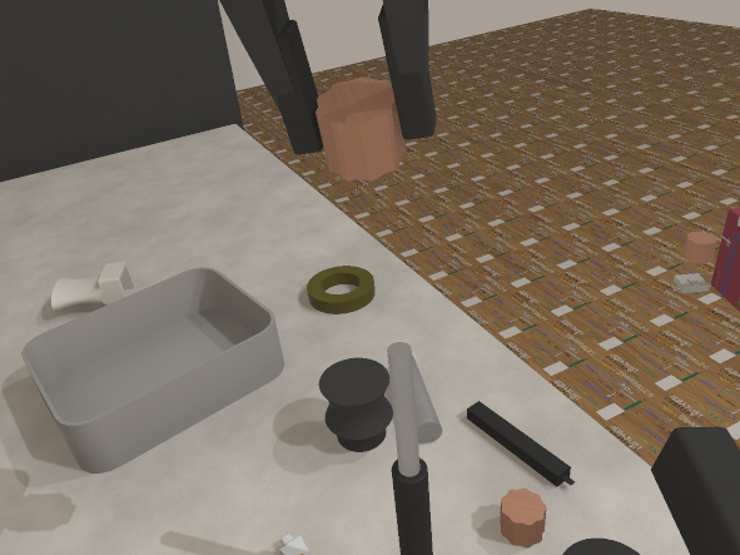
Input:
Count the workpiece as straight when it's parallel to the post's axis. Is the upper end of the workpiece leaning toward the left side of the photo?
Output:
Yes
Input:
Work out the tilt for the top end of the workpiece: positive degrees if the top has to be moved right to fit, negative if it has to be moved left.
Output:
+3°
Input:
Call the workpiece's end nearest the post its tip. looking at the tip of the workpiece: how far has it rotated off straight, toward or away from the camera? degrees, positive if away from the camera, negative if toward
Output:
+16°
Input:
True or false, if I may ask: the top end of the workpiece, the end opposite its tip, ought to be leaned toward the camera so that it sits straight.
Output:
False
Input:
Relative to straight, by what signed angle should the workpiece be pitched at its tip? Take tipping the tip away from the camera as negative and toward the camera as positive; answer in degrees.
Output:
+16°
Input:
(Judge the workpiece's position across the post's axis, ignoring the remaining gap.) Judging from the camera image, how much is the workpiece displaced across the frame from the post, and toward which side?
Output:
4.6 mm toward the left
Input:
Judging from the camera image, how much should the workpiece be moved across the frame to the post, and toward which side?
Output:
4.6 mm toward the right
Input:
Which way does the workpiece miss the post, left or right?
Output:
left
